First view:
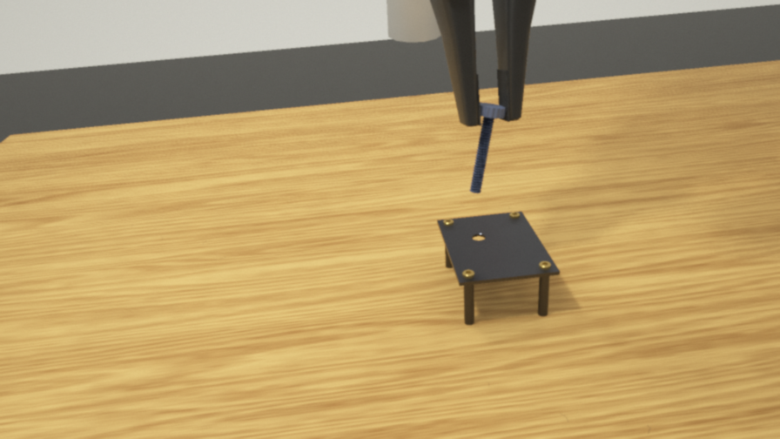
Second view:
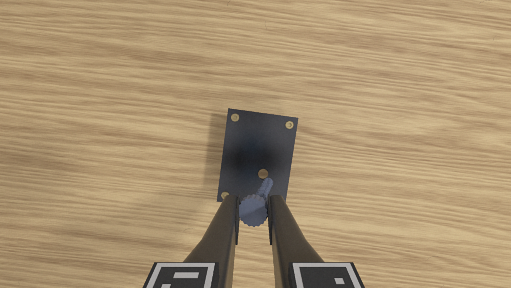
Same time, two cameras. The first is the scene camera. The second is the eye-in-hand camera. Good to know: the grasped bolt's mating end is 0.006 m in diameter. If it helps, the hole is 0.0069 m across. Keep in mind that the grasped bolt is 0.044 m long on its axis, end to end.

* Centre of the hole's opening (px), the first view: (478, 236)
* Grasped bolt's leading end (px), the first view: (475, 191)
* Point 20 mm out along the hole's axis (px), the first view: (478, 202)
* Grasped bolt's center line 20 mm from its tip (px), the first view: (482, 153)
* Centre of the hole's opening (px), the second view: (263, 174)
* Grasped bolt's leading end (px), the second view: (268, 182)
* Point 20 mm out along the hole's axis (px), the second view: (264, 181)
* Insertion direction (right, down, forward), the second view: [-0.01, -0.12, 0.99]
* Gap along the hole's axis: 27 mm
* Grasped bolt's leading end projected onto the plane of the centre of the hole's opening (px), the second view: (266, 172)
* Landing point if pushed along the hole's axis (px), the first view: (475, 238)
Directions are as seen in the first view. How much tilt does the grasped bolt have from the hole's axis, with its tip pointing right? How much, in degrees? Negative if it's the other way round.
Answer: -11
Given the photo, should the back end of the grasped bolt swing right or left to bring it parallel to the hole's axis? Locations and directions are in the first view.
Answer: Left
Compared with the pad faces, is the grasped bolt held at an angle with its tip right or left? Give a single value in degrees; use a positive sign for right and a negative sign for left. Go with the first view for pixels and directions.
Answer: -13
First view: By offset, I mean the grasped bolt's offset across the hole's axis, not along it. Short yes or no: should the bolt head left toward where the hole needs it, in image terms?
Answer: No
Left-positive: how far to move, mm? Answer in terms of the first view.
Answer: -2 mm
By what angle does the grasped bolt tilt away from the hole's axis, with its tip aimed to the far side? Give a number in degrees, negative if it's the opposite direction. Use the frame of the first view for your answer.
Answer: -9
